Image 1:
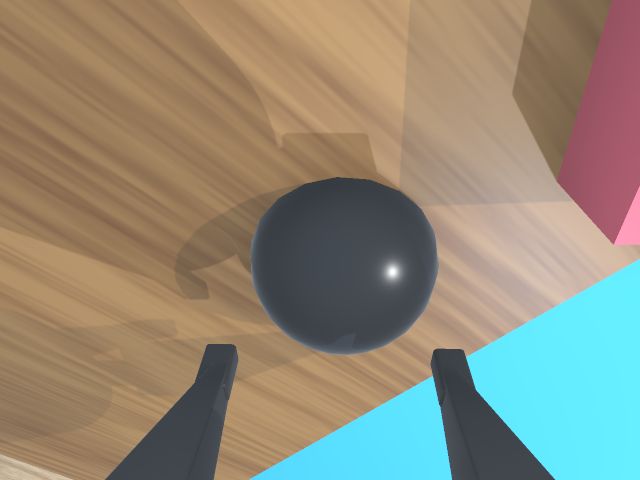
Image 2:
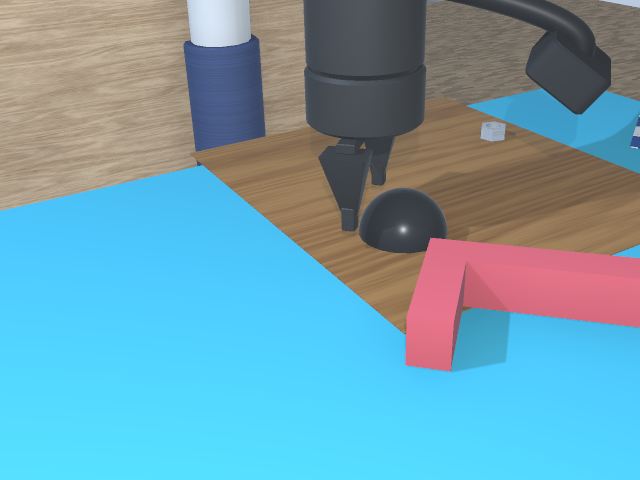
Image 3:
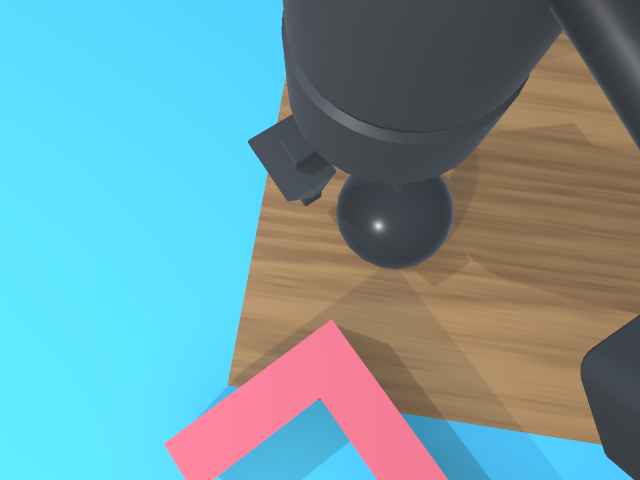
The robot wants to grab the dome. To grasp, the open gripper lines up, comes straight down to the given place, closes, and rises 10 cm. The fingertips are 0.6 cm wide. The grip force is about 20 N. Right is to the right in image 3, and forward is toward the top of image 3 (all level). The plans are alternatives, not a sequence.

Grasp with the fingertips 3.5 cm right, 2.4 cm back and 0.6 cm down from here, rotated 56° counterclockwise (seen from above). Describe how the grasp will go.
It slips out as the fingers close.

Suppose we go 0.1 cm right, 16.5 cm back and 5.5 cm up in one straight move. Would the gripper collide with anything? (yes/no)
no

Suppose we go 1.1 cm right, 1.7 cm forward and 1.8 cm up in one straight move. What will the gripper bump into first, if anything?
Nothing

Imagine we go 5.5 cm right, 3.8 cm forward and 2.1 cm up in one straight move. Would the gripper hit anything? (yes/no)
no
